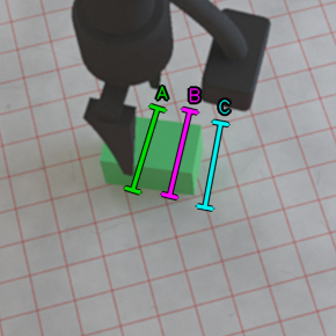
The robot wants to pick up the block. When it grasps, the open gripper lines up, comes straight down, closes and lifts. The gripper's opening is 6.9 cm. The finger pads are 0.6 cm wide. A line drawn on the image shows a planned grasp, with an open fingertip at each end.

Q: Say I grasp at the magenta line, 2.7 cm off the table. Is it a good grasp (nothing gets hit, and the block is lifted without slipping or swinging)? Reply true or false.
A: true
